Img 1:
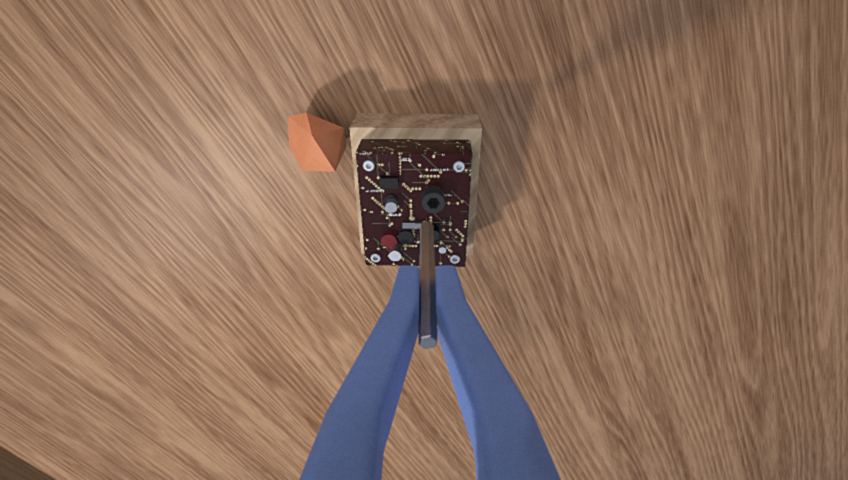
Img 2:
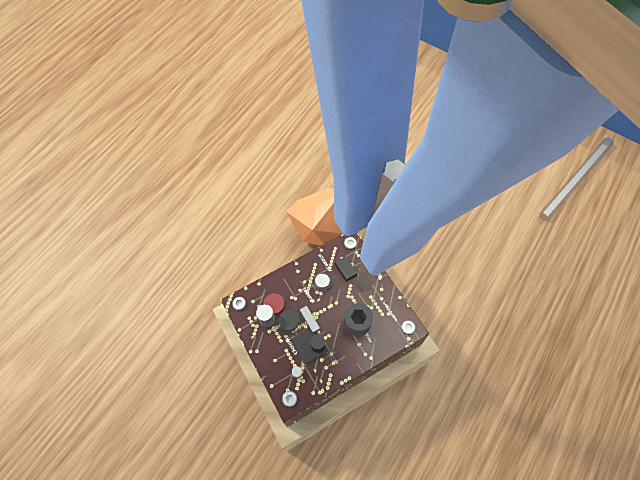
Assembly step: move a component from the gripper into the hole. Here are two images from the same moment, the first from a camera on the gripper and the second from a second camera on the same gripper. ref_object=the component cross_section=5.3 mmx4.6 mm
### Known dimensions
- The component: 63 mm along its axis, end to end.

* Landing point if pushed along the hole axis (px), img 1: (427, 199)

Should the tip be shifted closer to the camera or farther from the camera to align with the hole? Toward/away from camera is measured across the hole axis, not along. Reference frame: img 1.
Farther

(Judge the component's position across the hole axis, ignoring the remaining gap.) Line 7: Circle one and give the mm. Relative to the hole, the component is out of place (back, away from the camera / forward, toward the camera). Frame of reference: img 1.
Forward, toward the camera, 2 mm

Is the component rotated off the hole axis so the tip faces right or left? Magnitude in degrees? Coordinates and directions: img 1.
Left, 2 degrees

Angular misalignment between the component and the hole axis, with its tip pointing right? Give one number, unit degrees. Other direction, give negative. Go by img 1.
-2
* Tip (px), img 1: (426, 226)
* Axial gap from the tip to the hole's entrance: 23 mm

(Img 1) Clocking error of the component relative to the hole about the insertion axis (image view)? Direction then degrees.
CCW 17 deg

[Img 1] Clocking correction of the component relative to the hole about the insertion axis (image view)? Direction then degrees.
CW 17 deg
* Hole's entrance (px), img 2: (358, 316)
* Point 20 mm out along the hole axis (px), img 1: (433, 226)
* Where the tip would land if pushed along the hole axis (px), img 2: (359, 308)

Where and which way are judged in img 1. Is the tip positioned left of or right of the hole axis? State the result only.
Left
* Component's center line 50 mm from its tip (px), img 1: (427, 311)
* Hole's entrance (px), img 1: (433, 203)
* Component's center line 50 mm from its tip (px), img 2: (386, 203)

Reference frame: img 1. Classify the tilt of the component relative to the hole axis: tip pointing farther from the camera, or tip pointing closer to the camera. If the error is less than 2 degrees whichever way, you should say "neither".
neither
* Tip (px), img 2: (363, 284)
